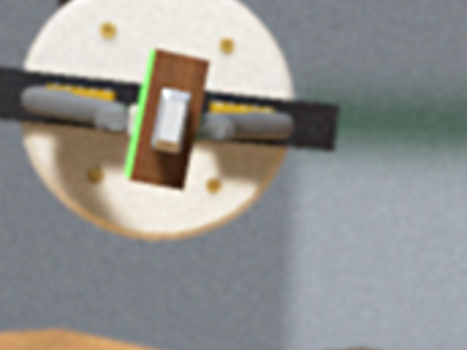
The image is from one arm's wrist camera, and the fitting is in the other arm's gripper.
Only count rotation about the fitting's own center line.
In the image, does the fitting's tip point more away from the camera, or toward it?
toward
